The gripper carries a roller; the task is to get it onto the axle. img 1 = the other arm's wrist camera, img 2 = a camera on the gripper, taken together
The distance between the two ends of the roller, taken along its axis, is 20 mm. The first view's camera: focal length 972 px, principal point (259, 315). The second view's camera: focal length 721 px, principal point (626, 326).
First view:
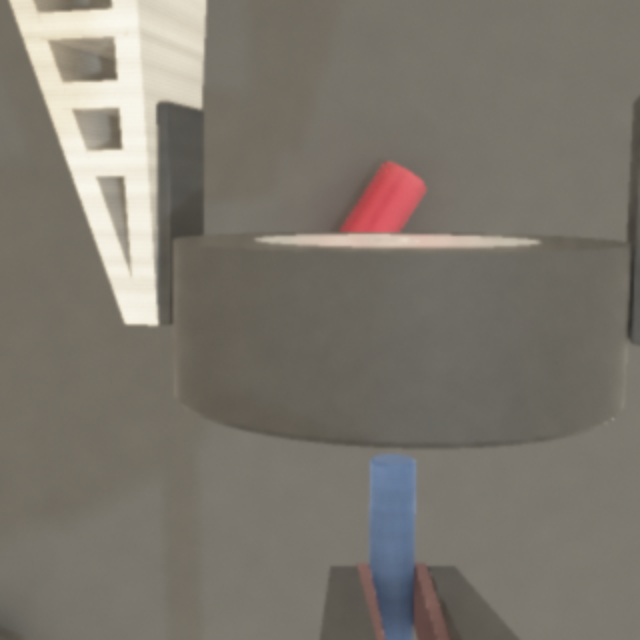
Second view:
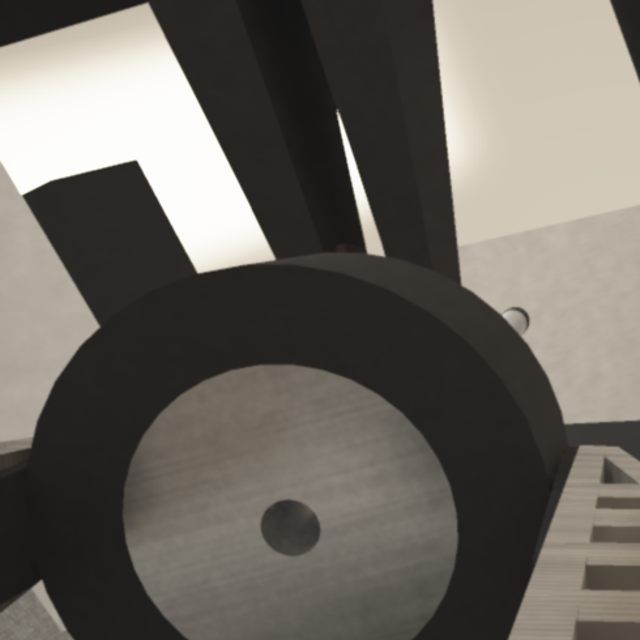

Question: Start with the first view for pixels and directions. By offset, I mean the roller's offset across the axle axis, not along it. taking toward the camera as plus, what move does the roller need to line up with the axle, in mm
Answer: -3.6 mm
